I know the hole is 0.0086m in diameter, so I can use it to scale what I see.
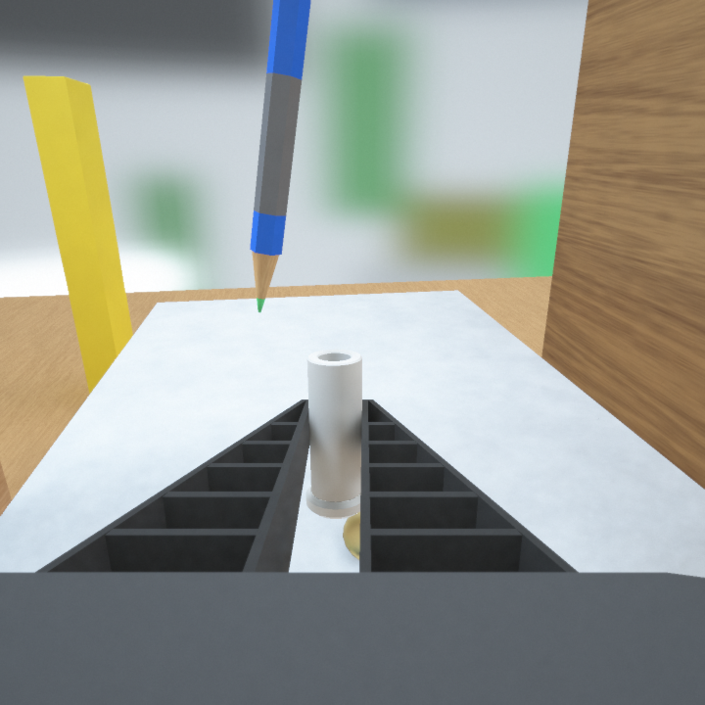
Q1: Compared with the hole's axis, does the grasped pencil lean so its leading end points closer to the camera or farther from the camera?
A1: Farther

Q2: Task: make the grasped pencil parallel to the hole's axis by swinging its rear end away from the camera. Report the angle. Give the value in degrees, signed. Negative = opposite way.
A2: 5.3

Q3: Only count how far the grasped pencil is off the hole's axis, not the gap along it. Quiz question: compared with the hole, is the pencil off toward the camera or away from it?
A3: Away from it

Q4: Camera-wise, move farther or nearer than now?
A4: Nearer

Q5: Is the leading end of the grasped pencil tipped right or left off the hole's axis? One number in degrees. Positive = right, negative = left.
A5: -9.0

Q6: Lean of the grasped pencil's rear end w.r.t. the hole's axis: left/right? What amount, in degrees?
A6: Right, 9.0 deg

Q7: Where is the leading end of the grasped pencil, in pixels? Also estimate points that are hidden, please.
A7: [259, 312]

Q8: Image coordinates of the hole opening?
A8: [334, 356]

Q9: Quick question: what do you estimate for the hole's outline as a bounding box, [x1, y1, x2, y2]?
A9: [318, 351, 351, 360]

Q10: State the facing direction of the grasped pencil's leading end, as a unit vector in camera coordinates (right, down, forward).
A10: [-0.17, 0.92, 0.35]

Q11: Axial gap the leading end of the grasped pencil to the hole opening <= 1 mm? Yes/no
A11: No

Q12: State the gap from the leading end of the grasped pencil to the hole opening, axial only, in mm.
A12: 10.6 mm

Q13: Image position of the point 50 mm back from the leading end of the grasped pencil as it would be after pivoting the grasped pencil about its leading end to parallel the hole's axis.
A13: [247, 104]

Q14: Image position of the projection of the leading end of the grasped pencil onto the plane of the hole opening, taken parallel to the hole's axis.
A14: [261, 351]
